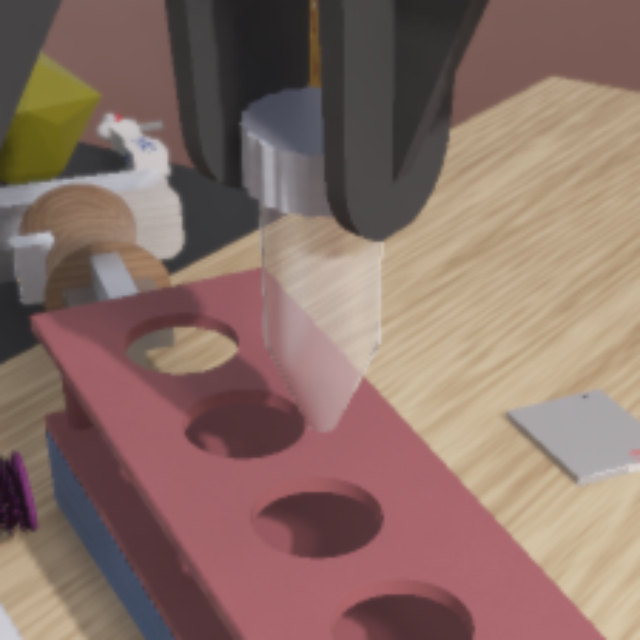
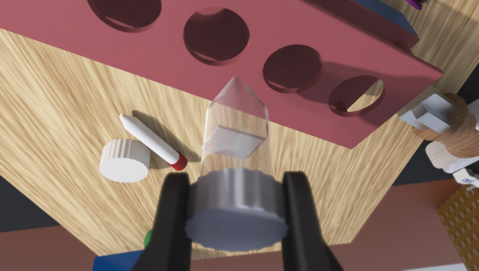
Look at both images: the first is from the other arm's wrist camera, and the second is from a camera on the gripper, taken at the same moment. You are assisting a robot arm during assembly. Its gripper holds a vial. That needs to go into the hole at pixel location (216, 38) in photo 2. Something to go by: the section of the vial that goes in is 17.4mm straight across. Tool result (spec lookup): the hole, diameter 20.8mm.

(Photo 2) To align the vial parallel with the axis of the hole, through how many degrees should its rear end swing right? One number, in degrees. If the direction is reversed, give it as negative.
+1
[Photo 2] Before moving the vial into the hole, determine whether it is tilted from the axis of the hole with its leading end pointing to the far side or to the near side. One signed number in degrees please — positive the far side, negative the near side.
+1
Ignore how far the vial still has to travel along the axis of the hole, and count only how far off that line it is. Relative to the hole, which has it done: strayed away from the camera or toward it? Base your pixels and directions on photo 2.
away
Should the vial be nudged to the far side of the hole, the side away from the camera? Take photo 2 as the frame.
No
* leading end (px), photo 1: x=322, y=424
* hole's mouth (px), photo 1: x=317, y=516
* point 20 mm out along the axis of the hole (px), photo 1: x=317, y=408
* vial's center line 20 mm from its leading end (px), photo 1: x=321, y=313
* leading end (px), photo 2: x=237, y=81
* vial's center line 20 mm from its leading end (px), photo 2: x=237, y=128
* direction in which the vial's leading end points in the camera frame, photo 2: [0.00, -0.74, 0.67]
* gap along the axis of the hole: 9.5 mm
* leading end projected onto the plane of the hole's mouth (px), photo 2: x=237, y=63
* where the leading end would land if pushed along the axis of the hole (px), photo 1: x=321, y=473
